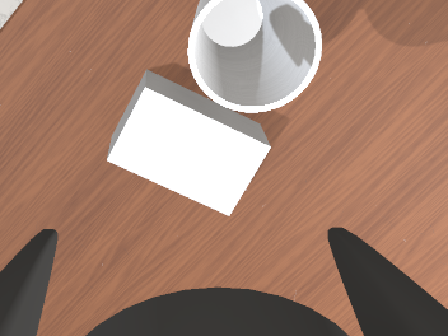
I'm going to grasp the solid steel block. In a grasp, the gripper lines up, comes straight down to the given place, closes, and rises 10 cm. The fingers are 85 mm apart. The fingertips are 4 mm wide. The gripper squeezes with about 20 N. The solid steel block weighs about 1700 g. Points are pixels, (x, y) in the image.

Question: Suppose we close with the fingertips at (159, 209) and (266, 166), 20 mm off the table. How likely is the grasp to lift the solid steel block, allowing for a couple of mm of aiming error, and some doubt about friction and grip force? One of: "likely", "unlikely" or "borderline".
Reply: unlikely
